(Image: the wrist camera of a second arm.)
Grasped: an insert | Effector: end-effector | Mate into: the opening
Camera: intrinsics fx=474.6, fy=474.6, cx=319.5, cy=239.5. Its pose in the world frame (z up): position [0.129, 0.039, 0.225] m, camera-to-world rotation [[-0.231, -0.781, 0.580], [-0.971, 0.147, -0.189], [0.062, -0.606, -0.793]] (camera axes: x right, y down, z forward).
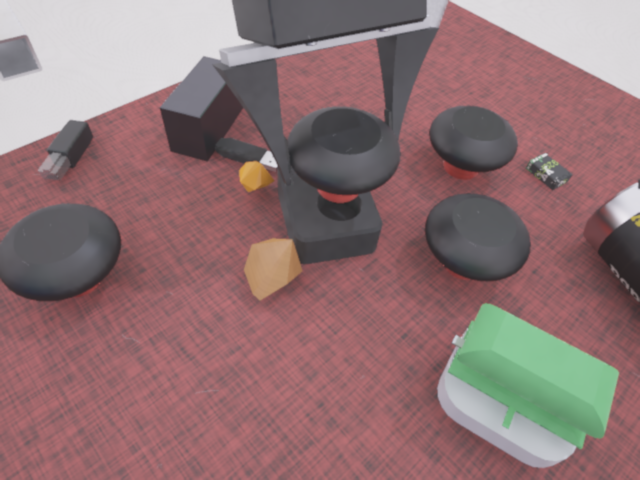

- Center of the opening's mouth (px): (339, 203)
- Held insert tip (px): (338, 186)
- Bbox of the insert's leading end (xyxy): [316, 170, 360, 202]
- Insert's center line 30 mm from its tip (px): (344, 143)
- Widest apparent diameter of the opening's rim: 46 px
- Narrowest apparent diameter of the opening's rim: 34 px
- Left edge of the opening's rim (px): (316, 200)
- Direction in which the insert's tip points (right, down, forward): [-0.06, 0.60, 0.80]
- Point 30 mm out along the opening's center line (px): (344, 165)
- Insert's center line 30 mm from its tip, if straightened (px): (344, 143)
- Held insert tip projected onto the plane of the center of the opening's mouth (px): (335, 205)

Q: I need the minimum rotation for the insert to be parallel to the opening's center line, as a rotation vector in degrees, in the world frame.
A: [0, 0, 0]

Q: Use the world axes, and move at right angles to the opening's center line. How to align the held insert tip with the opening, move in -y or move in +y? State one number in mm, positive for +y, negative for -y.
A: -2.6

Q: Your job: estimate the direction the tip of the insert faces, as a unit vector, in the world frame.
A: [0.01, 0.00, -1.00]

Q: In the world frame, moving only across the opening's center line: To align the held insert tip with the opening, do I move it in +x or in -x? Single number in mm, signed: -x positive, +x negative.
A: -1.6

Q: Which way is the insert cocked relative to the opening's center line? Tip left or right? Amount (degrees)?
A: 0°

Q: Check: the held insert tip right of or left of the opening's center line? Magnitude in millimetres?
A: Left, 1.8 mm

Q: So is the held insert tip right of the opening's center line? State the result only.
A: No
